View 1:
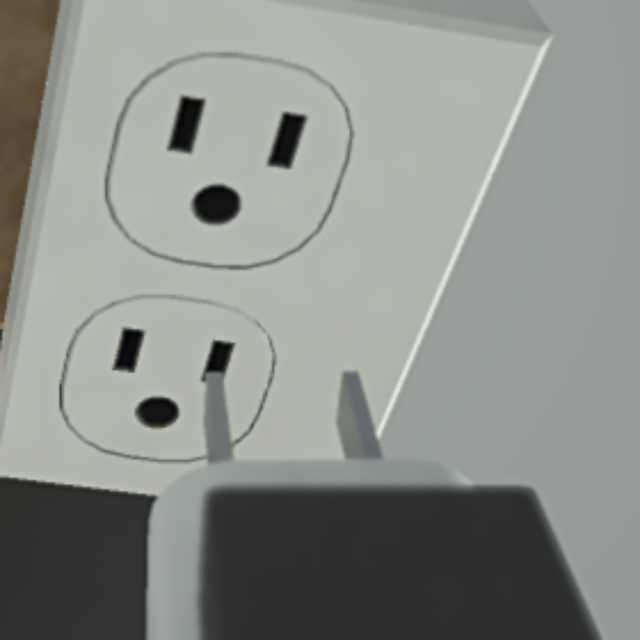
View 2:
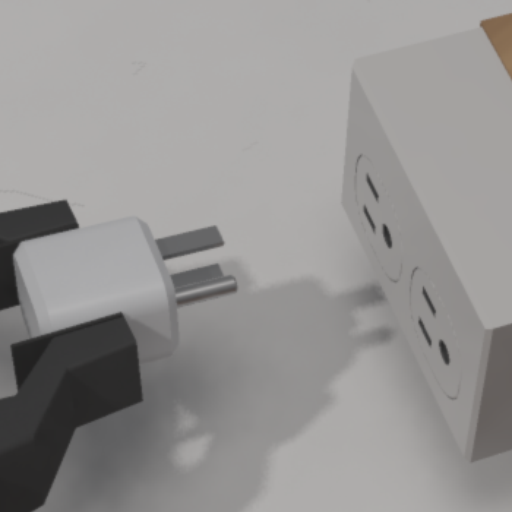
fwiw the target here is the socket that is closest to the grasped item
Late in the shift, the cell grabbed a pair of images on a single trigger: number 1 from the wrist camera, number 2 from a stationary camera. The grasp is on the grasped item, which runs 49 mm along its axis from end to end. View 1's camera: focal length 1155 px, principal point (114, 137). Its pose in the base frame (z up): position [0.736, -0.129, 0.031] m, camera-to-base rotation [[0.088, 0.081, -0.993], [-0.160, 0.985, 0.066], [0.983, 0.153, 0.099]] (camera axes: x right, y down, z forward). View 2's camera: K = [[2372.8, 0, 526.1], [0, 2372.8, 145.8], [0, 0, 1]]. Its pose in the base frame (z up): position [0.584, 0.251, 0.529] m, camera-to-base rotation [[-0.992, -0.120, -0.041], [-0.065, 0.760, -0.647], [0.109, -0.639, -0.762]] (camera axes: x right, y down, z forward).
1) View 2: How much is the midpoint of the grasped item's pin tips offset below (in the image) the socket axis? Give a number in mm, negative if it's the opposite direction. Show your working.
Tip at (228, 267), socket at (378, 218)
Gap along the axis ≈ 41.0 mm
Pushed straight in, it lands at (384, 224)
Its miss has a component of 7.4 px down in the image
Scale that way ≈ 4.0 px/mm
Offset = 7.4 / 4.0 = 1.8 mm
Answer: +1.8

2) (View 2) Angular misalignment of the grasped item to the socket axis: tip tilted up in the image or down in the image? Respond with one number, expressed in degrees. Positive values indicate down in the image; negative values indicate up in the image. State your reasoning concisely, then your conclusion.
Tip at (228, 267)
30 mm back along its center line: (107, 297)
If it were straight, that would be at (108, 300)
The difference has a component of 3.7 px up in the image
At about 4.18 px/mm, that's 3.7 / 4.18 = 0.9 mm
Its tail end leans asin(0.9 / 30) = 2° that way, so its tip points down in the image
Answer: +2

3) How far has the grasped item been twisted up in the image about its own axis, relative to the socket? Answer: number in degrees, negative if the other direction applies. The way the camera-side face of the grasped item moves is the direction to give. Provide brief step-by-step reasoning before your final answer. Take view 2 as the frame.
Across its tip, its midline runs from (227, 246) to (229, 288)
Matched to the socket, that would run from (228, 250) to (227, 285)
So it's rolled about 11° up in the image
Answer: +11

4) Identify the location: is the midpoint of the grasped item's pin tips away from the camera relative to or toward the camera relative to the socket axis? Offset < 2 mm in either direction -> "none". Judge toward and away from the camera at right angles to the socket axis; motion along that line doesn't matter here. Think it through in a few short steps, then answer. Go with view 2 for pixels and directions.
View 2: tip at (228, 267), socket at (378, 218)
View 1: tip at (275, 434), socket at (227, 167)
Let g be the gap along the axis, d the offset away from view 2's camera, and s the offset downward in view 2
s ≈ 1.9 mm
In view 2 it looks 38.4 mm out along the axis: 0.96 g + 0.27 d = 38.4
In view 1 it looks 26.3 mm out along the axis: 0.56 g - 0.69 d + 0.46 s = 26.3
Solving: g = 41.0 mm, d = -3.6 mm
Answer: toward

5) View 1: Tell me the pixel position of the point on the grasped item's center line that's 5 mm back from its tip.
(282, 473)

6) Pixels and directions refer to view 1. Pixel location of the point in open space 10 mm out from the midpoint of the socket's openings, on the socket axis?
(234, 213)

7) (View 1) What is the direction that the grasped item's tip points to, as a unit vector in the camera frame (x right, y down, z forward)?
[-0.01, -0.50, 0.87]

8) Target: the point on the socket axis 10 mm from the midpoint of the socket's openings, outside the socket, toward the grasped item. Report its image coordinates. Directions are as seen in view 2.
(341, 228)

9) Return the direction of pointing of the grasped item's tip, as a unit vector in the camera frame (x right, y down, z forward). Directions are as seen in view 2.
[0.92, -0.22, 0.32]

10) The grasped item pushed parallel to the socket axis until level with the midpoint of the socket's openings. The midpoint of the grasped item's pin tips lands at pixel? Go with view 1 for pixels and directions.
(236, 193)

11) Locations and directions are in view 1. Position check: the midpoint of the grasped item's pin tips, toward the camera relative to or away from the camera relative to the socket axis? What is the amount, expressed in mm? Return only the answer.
away, 4.3 mm

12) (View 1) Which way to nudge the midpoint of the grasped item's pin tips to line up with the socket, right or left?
left
